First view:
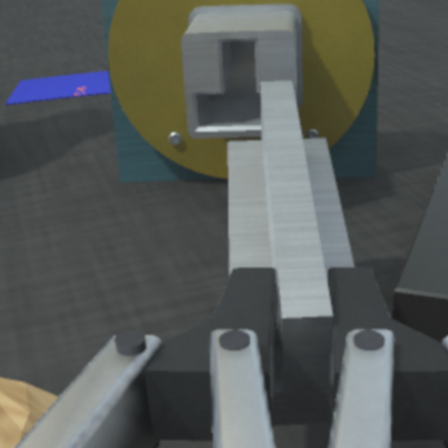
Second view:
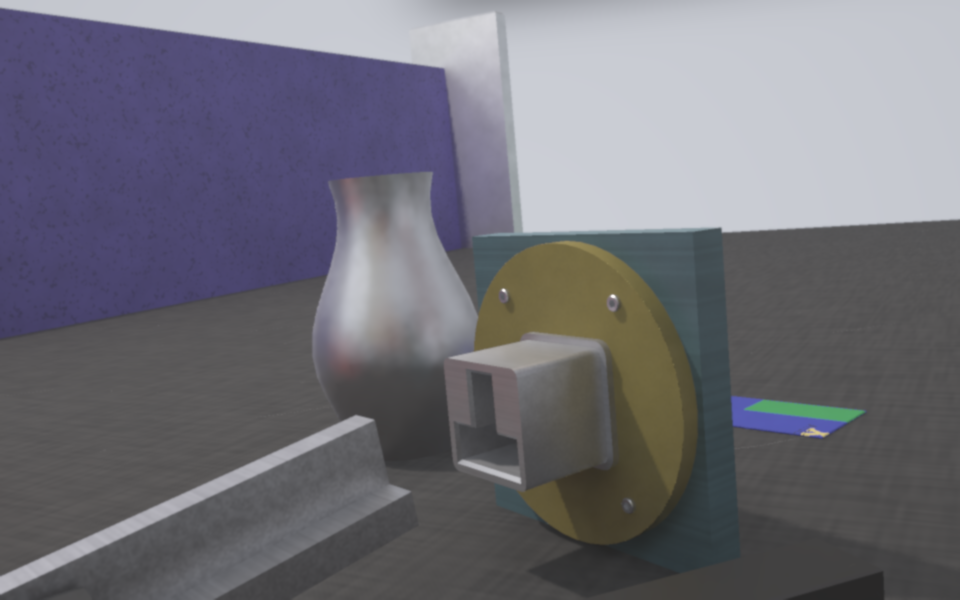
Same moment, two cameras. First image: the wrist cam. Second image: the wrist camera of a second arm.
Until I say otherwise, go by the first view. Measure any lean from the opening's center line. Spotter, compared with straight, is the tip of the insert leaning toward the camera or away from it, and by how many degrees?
Toward the camera, 7°
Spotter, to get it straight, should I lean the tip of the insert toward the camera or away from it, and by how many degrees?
Away from the camera, 7°
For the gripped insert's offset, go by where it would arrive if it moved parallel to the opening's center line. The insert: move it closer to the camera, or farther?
Farther
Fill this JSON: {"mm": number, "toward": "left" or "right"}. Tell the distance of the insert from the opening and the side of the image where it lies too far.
{"mm": 12, "toward": "right"}
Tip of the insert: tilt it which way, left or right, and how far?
6° to the right
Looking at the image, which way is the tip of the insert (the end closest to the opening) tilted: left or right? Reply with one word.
left
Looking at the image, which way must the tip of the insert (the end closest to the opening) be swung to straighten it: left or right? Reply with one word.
right
